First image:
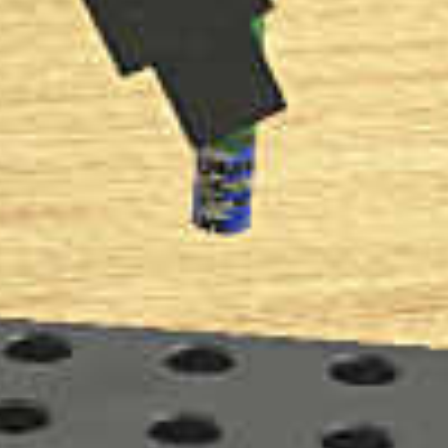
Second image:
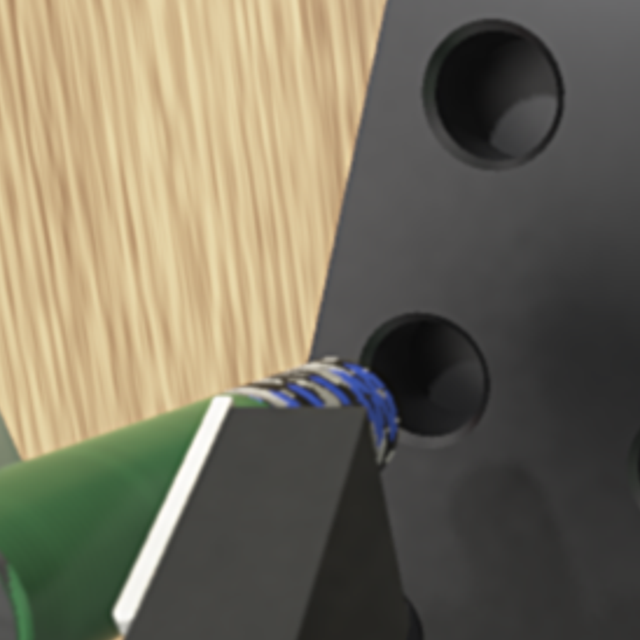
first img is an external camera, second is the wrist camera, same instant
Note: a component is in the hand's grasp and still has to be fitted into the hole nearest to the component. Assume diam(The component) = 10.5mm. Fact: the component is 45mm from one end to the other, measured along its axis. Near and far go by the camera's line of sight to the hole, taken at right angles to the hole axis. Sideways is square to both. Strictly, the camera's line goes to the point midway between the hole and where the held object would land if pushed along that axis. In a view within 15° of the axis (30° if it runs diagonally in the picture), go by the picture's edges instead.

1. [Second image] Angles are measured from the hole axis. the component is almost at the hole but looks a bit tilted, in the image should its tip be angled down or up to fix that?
its tip should be angled up.

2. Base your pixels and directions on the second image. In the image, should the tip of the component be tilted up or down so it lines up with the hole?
up

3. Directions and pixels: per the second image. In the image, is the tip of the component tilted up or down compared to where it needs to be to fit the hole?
down

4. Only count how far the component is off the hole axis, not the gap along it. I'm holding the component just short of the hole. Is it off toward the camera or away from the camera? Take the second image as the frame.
It's off toward the camera.
